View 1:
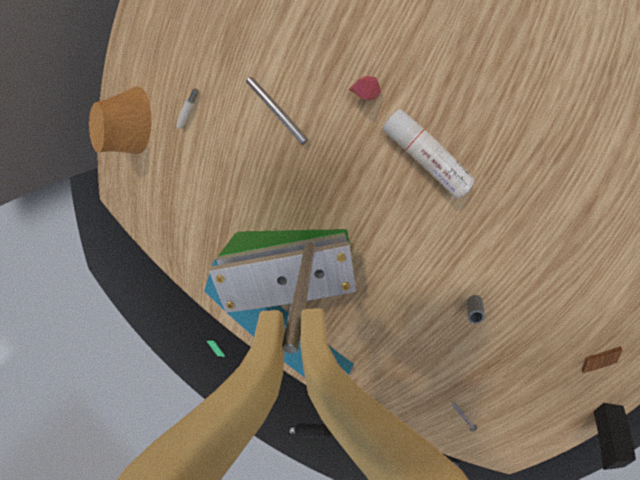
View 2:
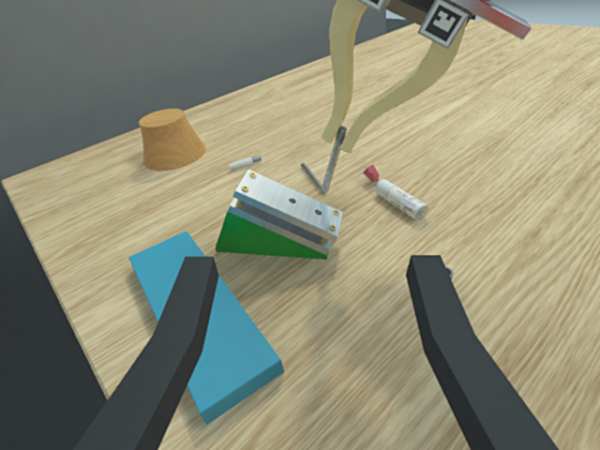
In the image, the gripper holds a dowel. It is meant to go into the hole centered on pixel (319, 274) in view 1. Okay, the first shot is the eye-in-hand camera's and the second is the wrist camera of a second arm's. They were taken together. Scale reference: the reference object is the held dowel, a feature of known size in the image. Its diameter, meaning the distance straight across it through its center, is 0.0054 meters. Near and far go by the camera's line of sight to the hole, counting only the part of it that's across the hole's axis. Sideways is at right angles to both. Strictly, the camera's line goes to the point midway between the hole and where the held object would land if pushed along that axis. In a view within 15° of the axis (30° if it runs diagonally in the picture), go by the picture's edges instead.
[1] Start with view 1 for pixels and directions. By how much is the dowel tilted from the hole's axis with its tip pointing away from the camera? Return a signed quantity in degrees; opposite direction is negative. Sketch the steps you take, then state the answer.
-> Tip at [310, 247]
50 mm back along its center line: [293, 329]
If it were straight, that would be at [313, 307]
The difference has a component of 24.0 px further from the camera
At about 2.42 px/mm, that's 24.0 / 2.42 = 9.9 mm
Its tail end leans asin(9.9 / 50) = 11° that way, so its tip points nearer to the camera
Answer: -11

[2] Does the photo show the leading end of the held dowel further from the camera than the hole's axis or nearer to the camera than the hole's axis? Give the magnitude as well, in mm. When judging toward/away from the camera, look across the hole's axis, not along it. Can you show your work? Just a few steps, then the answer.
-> View 1: tip at [310, 247], hole at [319, 274]
View 2: tip at [324, 190], hole at [318, 212]
Let g be the gap along the axis, d the offset away from view 1's camera, and s the offset to the right in view 1
s ≈ -3.4 mm
In view 1 it looks -13.5 mm out along the axis: 0.47 g + 0.88 d + 0.02 s = -13.5
In view 2 it looks 17.0 mm out along the axis: 0.79 g - 0.62 d + 0.02 s = 17.0
Solving: g = 6.8 mm, d = -18.9 mm
Answer: 18.9 mm nearer
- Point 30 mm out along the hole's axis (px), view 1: [323, 306]
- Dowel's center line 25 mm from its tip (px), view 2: [331, 166]
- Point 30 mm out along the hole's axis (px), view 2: [335, 182]
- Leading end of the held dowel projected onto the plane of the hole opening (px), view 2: [321, 196]
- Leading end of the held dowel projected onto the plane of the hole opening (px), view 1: [309, 242]
